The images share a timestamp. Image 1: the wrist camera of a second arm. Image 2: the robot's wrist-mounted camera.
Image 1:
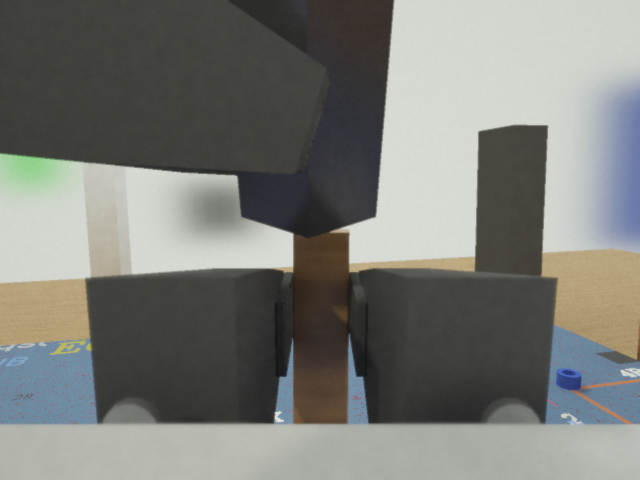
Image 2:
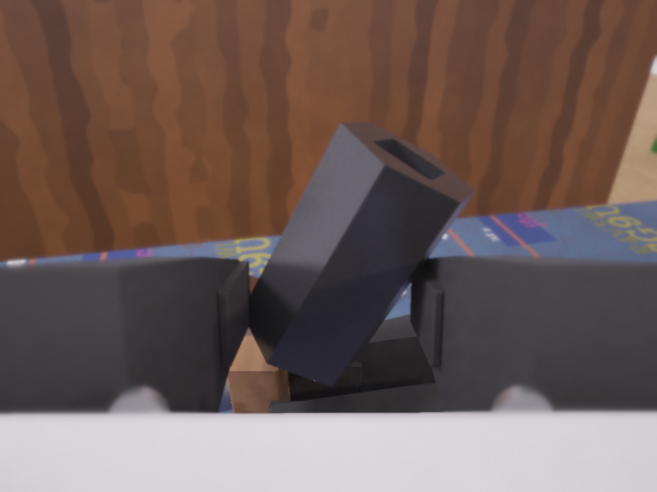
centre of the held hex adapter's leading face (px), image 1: [309, 199]
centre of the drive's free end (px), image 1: [322, 230]
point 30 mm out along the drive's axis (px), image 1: [322, 100]
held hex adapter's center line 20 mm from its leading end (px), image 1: [308, 104]
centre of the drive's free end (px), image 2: [256, 352]
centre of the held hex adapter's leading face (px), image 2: [301, 335]
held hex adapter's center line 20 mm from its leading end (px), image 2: [340, 271]
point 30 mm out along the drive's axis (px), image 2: [242, 247]
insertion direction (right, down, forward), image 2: [0.03, 0.87, 0.48]
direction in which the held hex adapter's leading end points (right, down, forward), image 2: [-0.46, 0.78, 0.42]
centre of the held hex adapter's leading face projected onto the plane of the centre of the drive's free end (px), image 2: [302, 359]
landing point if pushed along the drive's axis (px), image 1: [309, 234]
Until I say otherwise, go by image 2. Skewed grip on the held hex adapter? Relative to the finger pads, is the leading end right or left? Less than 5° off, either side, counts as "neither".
left
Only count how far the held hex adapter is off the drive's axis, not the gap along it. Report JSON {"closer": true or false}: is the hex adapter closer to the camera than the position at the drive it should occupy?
{"closer": true}
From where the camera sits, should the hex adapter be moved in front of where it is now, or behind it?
behind
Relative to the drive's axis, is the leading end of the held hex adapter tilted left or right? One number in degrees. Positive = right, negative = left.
-29
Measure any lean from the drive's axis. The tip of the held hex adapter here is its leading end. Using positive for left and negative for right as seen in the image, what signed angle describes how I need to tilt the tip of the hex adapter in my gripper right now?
-29°
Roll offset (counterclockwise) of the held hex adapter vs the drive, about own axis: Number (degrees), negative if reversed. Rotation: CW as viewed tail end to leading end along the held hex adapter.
-26
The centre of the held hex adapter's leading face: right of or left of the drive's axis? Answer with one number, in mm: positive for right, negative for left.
11
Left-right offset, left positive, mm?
-11 mm
